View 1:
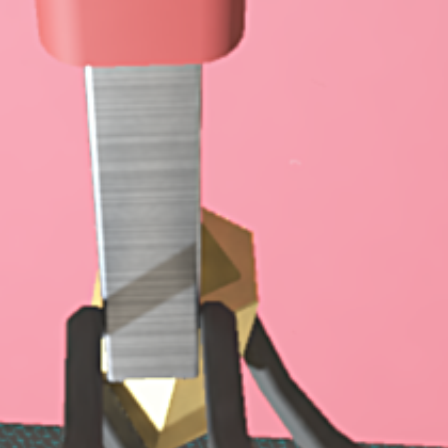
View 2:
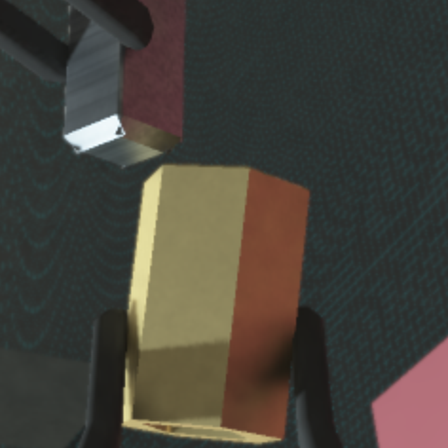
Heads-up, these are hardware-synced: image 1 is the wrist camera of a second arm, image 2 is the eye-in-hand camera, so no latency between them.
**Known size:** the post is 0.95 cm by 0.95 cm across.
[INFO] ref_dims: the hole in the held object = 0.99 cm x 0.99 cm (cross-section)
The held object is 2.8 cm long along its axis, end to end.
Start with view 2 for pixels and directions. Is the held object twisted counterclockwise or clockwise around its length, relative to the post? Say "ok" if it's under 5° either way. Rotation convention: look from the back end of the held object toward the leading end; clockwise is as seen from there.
Clockwise
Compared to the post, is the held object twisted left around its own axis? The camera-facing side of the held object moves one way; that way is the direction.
No
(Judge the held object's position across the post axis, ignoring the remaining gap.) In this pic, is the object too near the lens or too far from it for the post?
Too far
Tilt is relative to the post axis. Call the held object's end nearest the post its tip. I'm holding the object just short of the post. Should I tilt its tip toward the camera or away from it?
Away from the camera.
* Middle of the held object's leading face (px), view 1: (182, 261)
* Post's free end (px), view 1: (152, 349)
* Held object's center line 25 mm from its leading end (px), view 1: (153, 379)
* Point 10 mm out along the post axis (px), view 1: (153, 398)
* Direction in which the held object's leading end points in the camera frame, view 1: [0.15, -0.57, -0.81]
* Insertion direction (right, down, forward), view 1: [0.00, -0.58, -0.82]
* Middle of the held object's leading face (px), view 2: (226, 185)
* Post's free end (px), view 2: (122, 152)
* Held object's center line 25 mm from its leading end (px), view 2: (200, 407)
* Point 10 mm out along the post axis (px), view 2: (119, 240)
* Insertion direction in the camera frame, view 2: [0.01, -0.96, 0.28]
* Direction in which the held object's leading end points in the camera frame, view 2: [0.11, -0.98, 0.18]
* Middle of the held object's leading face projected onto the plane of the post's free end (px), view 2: (226, 173)
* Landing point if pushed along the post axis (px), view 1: (182, 254)
